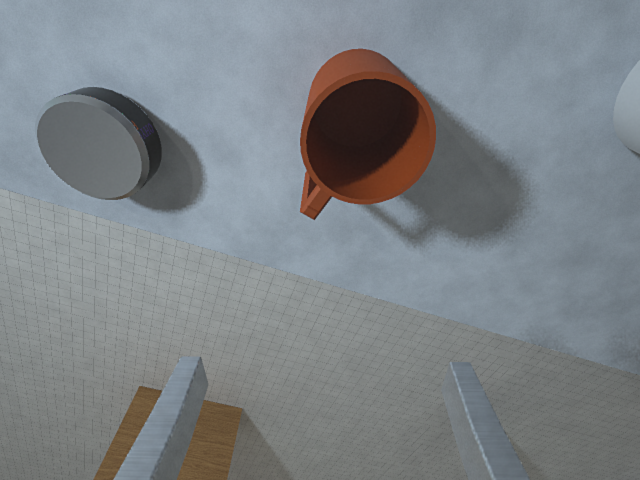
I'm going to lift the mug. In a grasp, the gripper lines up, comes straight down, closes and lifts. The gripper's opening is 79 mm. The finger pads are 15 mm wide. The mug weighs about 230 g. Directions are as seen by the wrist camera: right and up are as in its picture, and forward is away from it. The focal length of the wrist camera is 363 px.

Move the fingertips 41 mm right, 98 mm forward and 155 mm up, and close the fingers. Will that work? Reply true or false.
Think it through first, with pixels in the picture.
Open fingertips: [325, 55] and [457, 55]
Their height above the table: 57 mm
Way in: clear.
The fingers overlap it by 43 mm from their tips.
They only catch its edge, so the first finger pushes it aside.
Answer: false

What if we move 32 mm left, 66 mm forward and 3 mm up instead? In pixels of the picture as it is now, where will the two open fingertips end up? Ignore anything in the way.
[183, 318] and [338, 321]

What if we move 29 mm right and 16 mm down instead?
[294, 419] and [535, 425]
